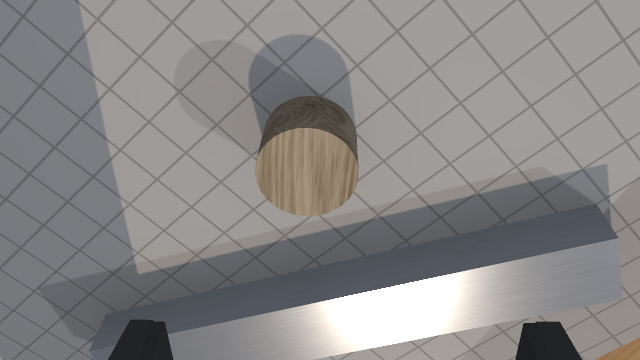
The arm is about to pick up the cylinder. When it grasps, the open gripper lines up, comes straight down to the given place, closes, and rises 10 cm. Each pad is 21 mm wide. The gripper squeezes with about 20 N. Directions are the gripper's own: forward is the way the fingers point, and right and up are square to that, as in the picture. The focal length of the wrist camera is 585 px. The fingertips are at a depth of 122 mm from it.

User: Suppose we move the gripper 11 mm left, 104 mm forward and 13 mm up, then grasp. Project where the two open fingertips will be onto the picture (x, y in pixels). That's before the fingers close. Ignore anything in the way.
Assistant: [209, 94] and [413, 92]

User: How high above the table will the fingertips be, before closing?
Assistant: 9 mm

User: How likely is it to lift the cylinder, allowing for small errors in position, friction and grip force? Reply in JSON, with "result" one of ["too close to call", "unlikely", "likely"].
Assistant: {"result": "unlikely"}

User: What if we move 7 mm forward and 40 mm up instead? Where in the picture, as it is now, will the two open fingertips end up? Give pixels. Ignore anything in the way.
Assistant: [147, 175] and [540, 173]

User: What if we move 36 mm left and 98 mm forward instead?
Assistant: [138, 137] and [339, 136]
